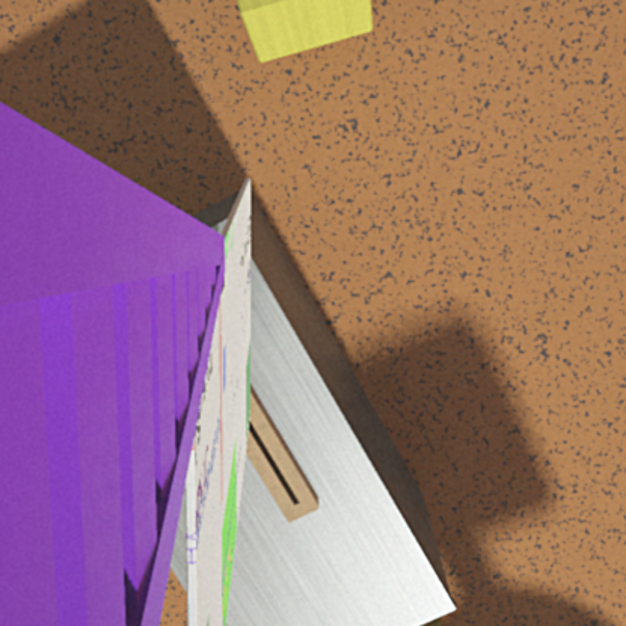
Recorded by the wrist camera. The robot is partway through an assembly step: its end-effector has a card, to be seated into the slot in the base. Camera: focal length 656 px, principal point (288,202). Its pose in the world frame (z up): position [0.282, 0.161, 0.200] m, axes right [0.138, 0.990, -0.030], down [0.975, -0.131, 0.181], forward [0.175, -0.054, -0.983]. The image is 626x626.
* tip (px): (248,299)
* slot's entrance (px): (242,414)
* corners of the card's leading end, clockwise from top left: (246,184), (250,184), (250,407), (246,407)
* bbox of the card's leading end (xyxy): [246, 184, 250, 407]
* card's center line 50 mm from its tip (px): (227,410)
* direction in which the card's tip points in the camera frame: [0.00, -0.18, 0.98]
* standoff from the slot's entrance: 8 mm
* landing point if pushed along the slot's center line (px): (251,287)
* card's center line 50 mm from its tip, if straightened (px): (217,411)
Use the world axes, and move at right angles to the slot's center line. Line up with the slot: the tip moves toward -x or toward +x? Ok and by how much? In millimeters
+x, 31 mm
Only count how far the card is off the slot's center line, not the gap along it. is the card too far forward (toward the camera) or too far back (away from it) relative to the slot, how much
too far forward, 32 mm
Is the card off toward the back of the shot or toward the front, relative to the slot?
Toward the front
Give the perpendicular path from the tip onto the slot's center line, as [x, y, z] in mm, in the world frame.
[31.4, -6.9, 0.0]
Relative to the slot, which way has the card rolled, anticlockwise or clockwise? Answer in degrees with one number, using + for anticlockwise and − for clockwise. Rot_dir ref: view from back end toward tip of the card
-30
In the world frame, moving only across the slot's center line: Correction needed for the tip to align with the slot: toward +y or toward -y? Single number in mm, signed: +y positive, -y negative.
-7
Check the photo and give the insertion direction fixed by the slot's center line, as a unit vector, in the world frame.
[0.00, 0.00, -1.00]
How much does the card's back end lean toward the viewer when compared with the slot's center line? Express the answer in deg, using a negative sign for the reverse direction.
1
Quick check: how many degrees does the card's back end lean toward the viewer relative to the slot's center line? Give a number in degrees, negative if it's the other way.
1
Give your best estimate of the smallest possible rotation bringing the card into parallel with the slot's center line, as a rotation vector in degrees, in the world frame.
[2, 0, 0]
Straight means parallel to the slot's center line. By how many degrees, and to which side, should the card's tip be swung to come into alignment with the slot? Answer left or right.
2 degrees, right
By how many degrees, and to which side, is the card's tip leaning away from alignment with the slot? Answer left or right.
2 degrees, left
